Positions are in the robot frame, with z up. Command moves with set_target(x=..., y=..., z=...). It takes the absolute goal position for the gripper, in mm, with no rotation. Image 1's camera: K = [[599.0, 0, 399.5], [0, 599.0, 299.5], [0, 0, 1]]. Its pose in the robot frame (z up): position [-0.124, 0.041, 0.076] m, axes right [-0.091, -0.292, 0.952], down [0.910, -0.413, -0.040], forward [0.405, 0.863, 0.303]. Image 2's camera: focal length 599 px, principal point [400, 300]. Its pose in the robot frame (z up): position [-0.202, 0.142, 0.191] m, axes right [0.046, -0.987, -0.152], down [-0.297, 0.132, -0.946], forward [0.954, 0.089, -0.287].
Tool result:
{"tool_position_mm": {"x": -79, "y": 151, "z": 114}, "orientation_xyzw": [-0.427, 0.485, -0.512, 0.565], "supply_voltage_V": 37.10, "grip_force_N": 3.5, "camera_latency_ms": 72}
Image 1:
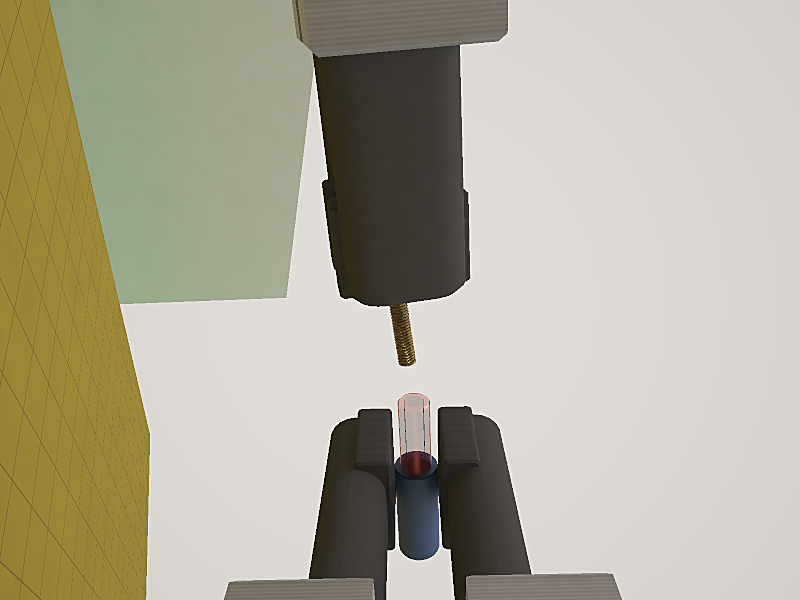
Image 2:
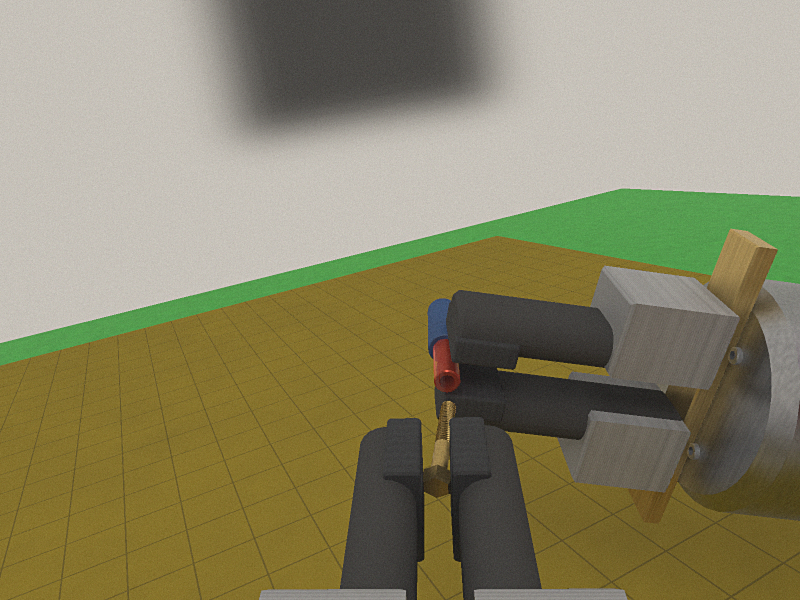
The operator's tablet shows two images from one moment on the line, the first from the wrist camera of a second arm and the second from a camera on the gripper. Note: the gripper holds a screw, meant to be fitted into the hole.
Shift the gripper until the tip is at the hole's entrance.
set_target(x=-69, y=151, z=116)
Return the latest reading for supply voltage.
37.10 V
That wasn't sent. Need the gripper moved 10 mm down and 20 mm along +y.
set_target(x=-79, y=171, z=104)
